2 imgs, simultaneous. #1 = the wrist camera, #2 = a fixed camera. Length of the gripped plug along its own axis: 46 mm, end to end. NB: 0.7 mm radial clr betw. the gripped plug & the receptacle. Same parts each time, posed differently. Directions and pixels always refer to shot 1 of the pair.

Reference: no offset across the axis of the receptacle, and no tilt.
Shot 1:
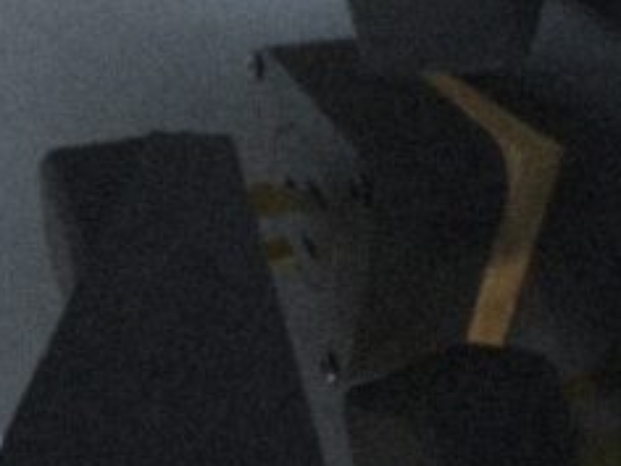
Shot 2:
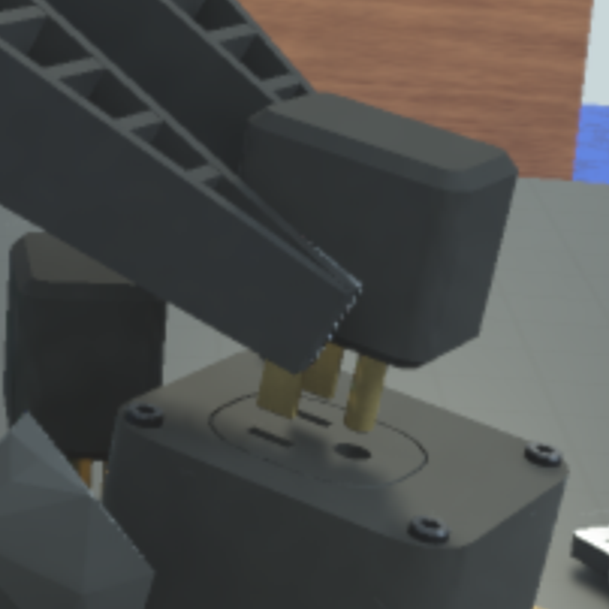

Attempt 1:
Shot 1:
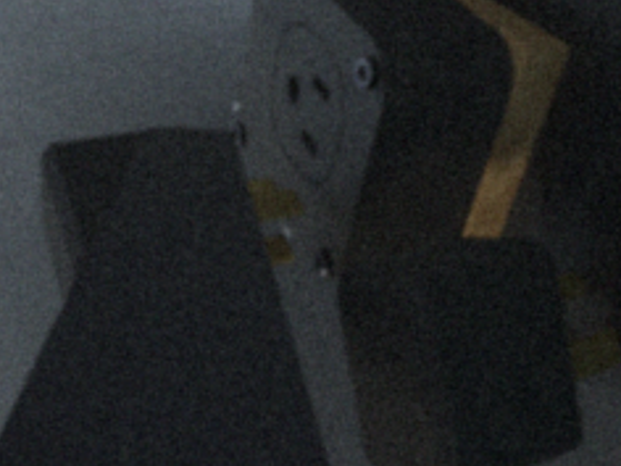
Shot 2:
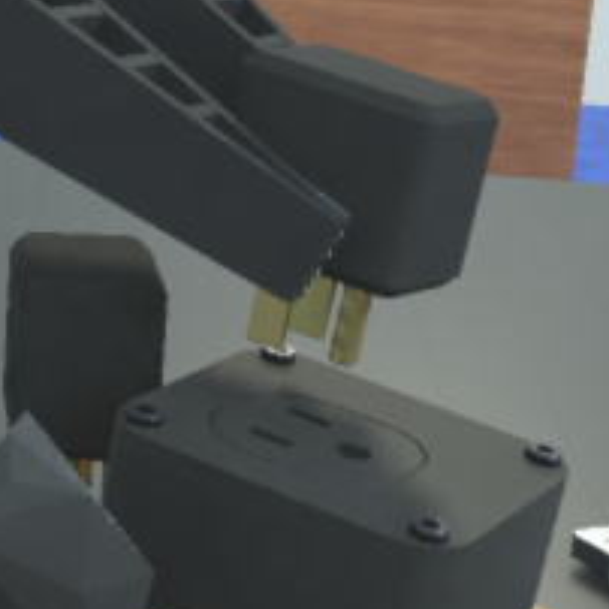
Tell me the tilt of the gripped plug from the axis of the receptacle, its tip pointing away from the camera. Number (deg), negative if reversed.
-1.3
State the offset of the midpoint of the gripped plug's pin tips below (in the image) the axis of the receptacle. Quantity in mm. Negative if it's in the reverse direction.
20.6

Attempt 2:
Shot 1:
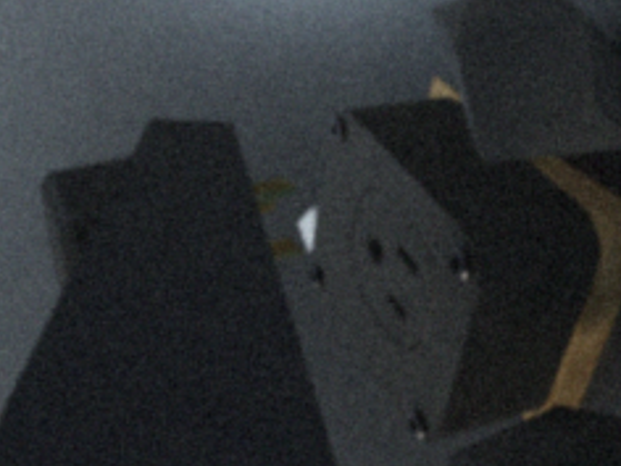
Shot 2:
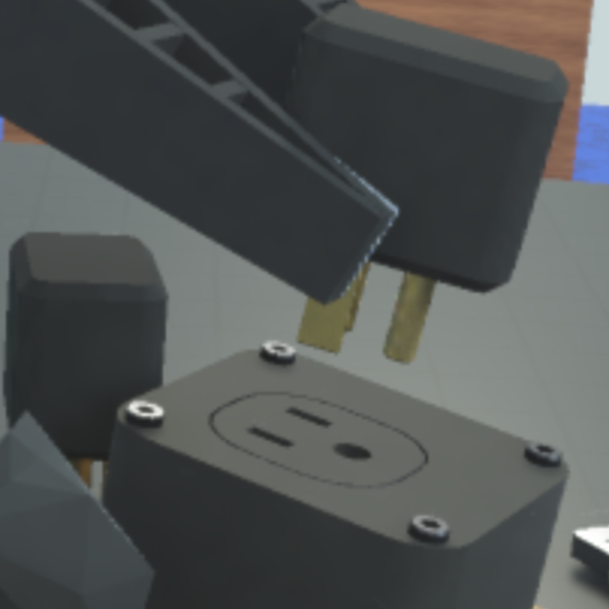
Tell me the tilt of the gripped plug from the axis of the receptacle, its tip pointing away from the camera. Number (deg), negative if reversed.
-3.5
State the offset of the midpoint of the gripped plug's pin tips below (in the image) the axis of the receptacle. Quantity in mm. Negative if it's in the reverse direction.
-16.1
